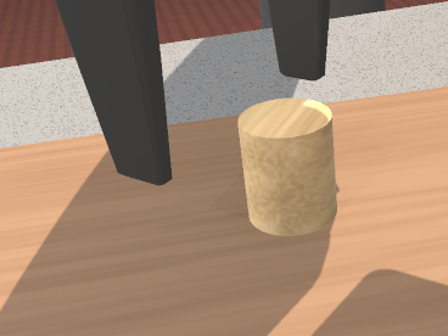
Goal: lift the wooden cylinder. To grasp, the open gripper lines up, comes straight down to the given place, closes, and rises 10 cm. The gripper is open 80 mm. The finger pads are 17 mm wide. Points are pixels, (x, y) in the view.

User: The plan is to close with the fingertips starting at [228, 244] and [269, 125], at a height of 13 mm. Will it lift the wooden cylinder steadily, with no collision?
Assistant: Yes.
